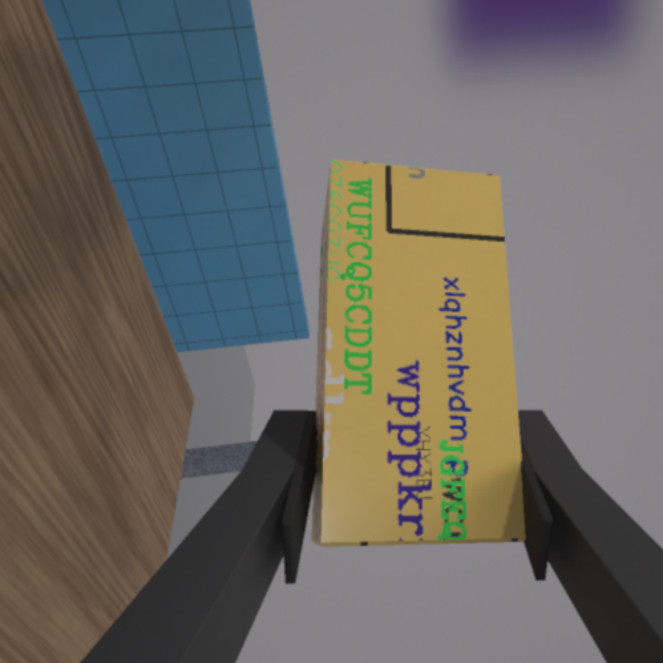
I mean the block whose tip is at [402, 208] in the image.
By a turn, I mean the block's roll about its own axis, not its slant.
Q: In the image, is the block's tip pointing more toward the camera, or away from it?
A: away
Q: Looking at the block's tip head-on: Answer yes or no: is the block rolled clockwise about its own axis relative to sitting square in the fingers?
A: no
